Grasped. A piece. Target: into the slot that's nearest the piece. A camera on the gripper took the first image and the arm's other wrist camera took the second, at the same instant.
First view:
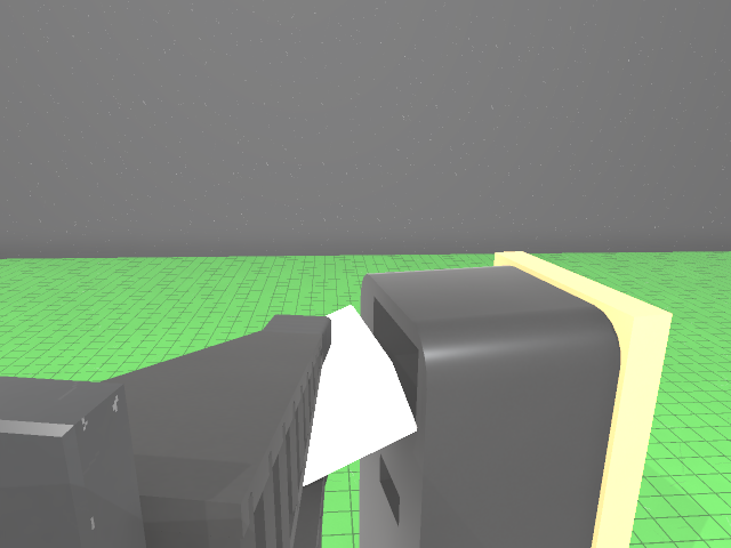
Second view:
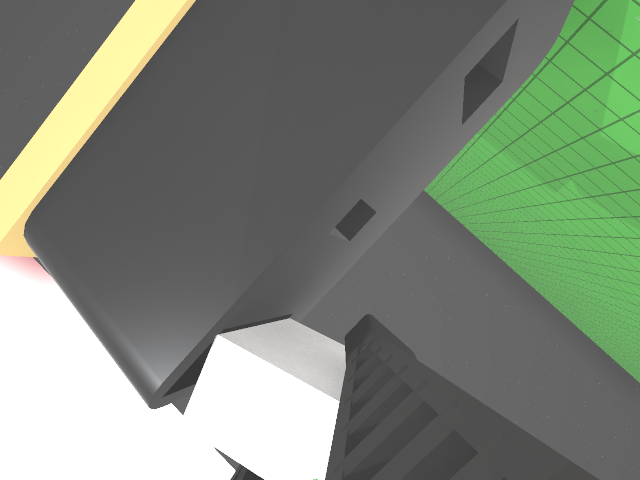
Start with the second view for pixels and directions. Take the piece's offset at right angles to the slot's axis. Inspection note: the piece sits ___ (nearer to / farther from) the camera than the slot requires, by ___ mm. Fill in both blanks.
Nearer to, 2 mm
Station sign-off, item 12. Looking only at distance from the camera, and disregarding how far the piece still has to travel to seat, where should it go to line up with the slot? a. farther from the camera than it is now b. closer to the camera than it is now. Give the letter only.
a
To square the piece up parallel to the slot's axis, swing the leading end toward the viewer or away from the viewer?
Toward
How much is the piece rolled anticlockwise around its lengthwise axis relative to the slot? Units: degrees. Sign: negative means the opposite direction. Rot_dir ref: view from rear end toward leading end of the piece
0
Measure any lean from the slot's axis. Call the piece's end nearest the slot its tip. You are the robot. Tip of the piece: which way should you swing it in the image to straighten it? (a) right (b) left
a
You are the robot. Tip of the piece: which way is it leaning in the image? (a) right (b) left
b
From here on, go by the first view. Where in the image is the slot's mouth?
(392, 354)
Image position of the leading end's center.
(381, 359)
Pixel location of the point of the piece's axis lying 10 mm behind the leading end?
(347, 375)
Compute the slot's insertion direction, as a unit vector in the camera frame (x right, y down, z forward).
[0.97, -0.06, 0.23]
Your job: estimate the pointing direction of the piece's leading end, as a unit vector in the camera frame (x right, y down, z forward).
[0.91, -0.40, 0.13]
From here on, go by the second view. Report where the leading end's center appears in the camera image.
(243, 361)
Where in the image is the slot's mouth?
(238, 348)
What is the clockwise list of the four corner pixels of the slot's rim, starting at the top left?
(223, 329), (293, 313), (247, 362), (161, 398)
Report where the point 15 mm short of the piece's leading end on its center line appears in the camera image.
(296, 390)
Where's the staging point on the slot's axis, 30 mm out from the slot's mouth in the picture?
(319, 444)
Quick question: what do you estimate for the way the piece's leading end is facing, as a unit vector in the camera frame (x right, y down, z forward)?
[-0.87, -0.37, 0.31]
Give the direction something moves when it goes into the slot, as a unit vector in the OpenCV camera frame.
[-0.69, -0.68, 0.27]
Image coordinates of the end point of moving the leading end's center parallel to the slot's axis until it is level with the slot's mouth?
(233, 350)
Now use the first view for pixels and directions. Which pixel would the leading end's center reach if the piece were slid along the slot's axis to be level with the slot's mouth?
(394, 358)
